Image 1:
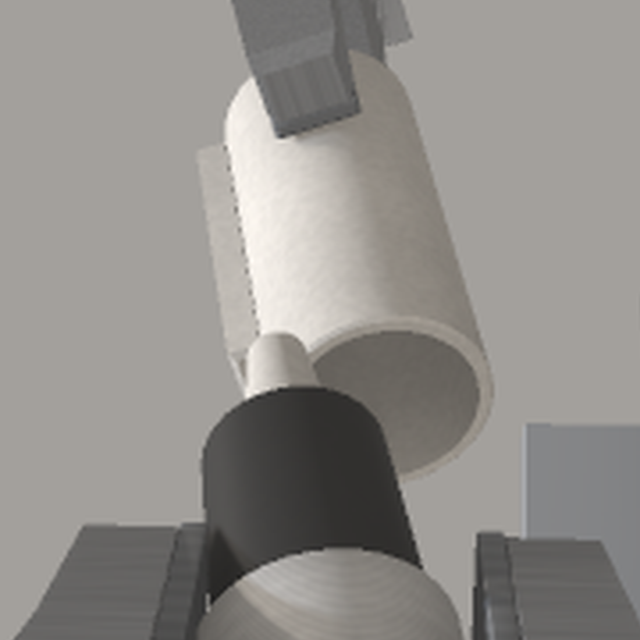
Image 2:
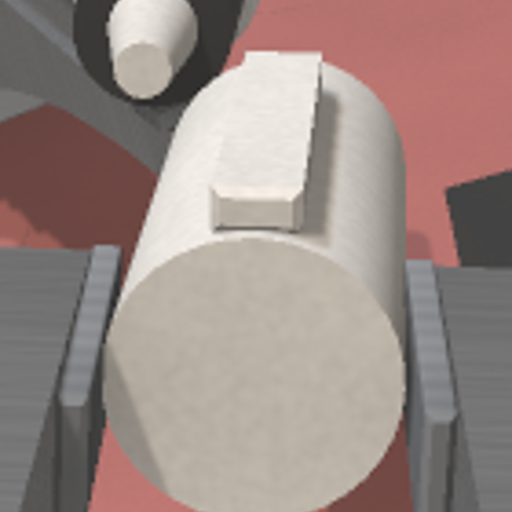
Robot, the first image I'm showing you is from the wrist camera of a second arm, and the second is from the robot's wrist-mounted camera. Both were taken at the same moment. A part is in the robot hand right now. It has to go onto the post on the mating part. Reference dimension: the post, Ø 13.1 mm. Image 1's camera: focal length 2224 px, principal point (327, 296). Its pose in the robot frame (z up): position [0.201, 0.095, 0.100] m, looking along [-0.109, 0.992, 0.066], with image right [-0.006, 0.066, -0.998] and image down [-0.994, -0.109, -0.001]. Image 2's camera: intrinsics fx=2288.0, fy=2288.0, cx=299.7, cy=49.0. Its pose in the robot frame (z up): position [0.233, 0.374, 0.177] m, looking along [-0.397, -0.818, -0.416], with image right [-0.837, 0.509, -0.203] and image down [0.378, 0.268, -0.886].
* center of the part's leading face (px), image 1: (384, 406)
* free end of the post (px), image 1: (276, 355)
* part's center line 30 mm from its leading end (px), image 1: (328, 169)
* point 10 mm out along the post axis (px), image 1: (262, 271)
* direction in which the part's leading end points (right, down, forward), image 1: [0.13, 0.61, -0.78]
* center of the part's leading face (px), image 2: (287, 169)
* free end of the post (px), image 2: (142, 70)
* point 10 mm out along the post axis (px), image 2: (132, 112)
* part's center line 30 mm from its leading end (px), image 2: (259, 338)
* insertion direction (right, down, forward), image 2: [0.00, -0.26, 0.97]
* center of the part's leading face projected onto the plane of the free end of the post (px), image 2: (287, 151)
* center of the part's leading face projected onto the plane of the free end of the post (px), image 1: (392, 441)
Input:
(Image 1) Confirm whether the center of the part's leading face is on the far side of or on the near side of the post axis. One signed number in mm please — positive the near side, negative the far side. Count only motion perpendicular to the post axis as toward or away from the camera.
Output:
-9.3
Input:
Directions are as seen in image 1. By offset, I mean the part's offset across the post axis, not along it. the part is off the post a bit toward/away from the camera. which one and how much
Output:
away, 9.3 mm
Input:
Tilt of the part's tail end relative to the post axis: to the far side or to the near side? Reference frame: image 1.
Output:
near side
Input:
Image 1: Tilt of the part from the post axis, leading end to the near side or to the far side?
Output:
far side
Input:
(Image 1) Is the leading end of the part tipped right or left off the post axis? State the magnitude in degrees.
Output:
0 deg
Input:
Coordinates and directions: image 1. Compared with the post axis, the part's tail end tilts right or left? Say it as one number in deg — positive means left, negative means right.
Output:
0
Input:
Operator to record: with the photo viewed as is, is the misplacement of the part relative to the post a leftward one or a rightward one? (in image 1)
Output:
Rightward
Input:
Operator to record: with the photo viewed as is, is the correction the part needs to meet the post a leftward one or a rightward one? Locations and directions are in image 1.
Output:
Leftward
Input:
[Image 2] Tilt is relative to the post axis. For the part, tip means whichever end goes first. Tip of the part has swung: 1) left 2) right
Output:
2
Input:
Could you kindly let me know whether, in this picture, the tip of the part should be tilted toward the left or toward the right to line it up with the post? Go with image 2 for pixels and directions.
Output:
The tip should be tilted toward the left.
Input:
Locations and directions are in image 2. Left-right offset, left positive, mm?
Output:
-10.5 mm
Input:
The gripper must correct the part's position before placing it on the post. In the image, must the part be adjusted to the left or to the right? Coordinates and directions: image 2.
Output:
To the left
